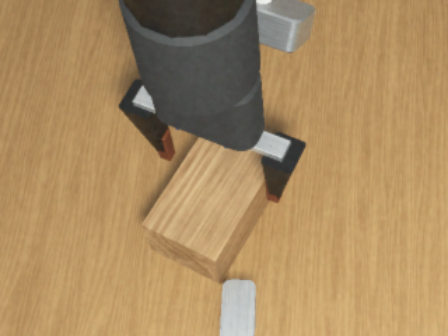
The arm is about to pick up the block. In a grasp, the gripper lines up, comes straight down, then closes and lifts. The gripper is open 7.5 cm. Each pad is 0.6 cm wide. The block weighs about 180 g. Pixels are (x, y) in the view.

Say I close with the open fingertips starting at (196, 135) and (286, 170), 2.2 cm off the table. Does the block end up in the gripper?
Yes.
